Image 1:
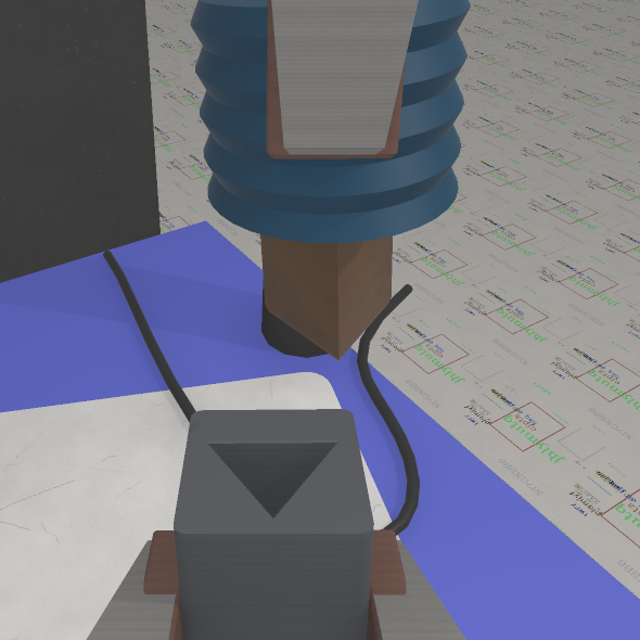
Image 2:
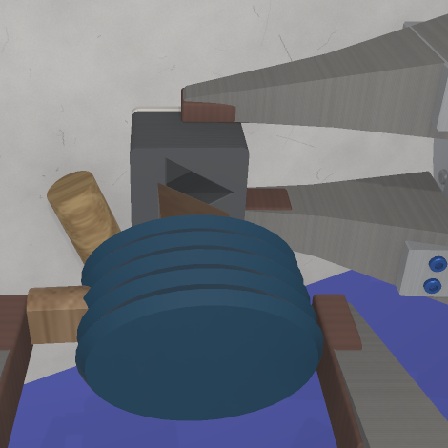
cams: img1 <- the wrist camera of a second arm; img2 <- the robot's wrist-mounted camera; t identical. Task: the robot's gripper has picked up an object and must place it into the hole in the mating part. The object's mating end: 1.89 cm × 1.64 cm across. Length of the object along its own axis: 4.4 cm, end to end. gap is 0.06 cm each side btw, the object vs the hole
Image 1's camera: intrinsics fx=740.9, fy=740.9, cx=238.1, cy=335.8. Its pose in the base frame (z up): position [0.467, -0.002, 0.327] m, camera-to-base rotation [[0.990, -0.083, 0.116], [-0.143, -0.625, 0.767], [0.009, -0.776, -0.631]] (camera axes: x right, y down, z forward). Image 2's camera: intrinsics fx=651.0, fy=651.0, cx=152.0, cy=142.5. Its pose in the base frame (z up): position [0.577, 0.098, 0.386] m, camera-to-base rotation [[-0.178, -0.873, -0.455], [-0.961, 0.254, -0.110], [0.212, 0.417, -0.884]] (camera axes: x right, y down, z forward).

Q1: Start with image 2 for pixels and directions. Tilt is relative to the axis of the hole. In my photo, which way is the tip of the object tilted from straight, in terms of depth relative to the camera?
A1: Toward the camera

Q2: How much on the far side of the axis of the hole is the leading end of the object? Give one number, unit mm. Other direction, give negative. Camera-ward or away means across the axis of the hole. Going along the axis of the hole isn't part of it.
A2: -9.0

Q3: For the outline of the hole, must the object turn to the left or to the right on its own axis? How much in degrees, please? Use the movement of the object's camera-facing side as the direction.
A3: right, 1 degree

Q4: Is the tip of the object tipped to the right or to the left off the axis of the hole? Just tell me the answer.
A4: left

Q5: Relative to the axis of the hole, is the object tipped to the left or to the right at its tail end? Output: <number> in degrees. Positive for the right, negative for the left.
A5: 2

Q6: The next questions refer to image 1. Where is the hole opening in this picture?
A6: (272, 464)

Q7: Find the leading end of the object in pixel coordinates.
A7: (331, 323)

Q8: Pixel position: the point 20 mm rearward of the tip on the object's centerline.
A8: (328, 189)

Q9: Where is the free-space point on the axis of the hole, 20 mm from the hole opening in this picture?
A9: (270, 350)

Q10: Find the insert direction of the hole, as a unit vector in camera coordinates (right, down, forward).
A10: [0.03, 0.89, 0.45]

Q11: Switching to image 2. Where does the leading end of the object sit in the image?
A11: (181, 213)

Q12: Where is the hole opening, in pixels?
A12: (188, 193)

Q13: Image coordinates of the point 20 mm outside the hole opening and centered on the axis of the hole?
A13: (192, 237)

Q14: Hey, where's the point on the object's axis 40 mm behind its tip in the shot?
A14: (199, 347)

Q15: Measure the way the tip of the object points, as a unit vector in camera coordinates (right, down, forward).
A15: [-0.04, -0.51, 0.86]

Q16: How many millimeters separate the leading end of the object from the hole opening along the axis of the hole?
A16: 22.7 mm

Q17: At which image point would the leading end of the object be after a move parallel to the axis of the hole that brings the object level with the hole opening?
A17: (177, 164)

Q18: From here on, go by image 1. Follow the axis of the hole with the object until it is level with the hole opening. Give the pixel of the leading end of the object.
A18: (327, 452)
